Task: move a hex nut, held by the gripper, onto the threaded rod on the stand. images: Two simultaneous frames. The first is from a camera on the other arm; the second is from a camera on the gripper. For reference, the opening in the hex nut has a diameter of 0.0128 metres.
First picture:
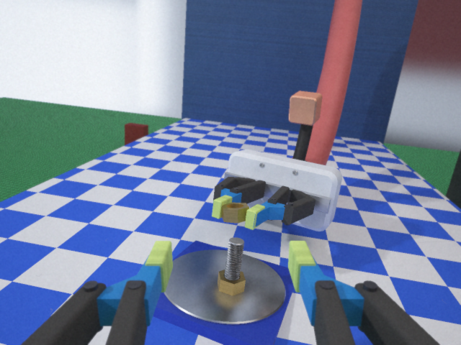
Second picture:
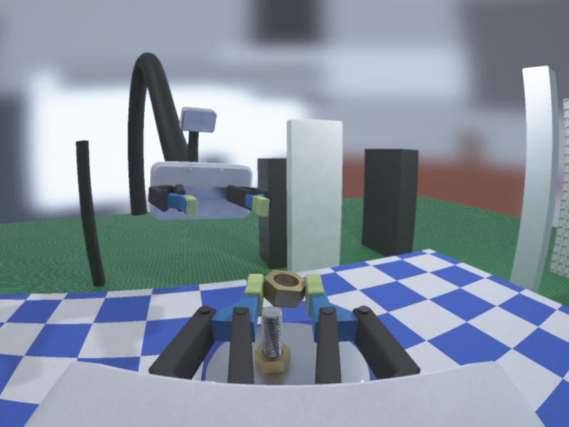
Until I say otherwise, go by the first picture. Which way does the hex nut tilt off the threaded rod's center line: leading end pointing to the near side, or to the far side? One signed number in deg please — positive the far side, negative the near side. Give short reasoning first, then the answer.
Leading end at (235, 218)
10 mm back along its center line: (235, 206)
If it were straight, that would be at (237, 206)
The difference has a component of 0.4 px to the far side
At about 0.46 px/mm, that's 0.4 / 0.46 = 0.9 mm
Its back end leans asin(0.9 / 10) = 5° that way, so its leading end points to the near side
Final answer: -5

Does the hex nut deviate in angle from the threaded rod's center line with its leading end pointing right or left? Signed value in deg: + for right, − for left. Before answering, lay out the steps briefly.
Leading end at (235, 218)
10 mm back along its center line: (235, 206)
If it were straight, that would be at (237, 206)
The difference has a component of 2.1 px left
At about 1.33 px/mm, that's 2.1 / 1.33 = 1.6 mm
Its back end leans asin(1.6 / 10) = 9° that way, so its leading end points right
Final answer: +9

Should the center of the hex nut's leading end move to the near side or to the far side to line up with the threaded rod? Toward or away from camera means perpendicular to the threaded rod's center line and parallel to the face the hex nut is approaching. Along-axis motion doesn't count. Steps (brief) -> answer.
The first picture: leading end at (235, 218), threaded rod at (236, 240)
The second picture: leading end at (282, 297), threaded rod at (271, 311)
Let g be the gap along the axis, d the offset away from the first picture's camera, and s the offset to the right in the first picture
s ≈ -3.0 mm
In the first picture it looks 15.9 mm out along the axis: 0.9 g + 0.44 d = 15.9
In the second picture it looks 7.1 mm out along the axis: 0.82 g - 0.53 d - 0.21 s = 7.1
Solving: g = 13.5 mm, d = 8.6 mm
Final answer: near side

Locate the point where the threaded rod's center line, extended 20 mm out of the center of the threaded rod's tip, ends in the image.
(240, 215)

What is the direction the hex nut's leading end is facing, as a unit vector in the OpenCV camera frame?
[0.04, 0.99, 0.16]

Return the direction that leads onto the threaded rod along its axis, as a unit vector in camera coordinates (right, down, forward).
[-0.12, 0.96, 0.25]

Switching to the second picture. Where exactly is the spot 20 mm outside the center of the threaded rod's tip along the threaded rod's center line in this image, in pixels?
(270, 279)

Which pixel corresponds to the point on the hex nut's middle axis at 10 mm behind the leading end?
(286, 280)

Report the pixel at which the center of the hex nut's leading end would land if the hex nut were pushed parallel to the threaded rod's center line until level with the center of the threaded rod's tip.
(282, 318)

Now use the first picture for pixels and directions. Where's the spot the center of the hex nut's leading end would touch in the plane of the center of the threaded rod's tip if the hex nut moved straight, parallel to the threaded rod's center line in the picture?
(233, 235)

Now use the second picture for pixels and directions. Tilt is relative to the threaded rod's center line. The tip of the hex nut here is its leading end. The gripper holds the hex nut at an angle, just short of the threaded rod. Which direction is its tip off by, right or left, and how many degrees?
Left, 10 degrees

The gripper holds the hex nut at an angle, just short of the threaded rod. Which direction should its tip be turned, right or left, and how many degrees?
Right, 10 degrees
